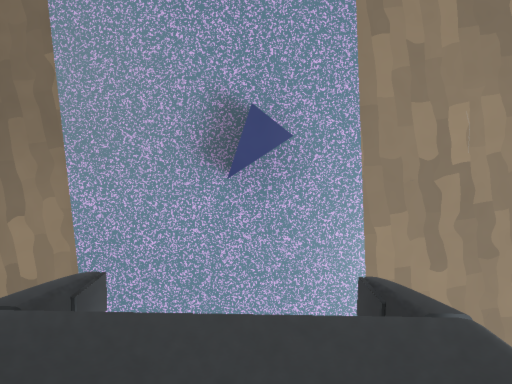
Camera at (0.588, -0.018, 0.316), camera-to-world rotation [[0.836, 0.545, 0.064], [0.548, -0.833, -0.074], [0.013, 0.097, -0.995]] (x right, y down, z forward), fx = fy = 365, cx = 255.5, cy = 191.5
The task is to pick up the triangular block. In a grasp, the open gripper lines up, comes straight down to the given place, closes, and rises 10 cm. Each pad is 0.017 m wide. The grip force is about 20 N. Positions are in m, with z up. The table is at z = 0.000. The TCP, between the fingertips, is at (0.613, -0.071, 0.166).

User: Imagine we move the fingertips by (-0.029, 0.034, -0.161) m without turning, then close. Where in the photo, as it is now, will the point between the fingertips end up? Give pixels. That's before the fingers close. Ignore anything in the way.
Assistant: (235, 172)

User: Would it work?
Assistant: Yes.

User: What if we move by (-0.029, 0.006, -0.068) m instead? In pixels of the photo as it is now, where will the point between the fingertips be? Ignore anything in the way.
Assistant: (203, 217)

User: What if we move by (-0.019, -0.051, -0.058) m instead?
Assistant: (162, 309)

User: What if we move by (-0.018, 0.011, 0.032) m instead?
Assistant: (201, 273)

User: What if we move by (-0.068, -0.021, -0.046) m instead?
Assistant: (110, 226)
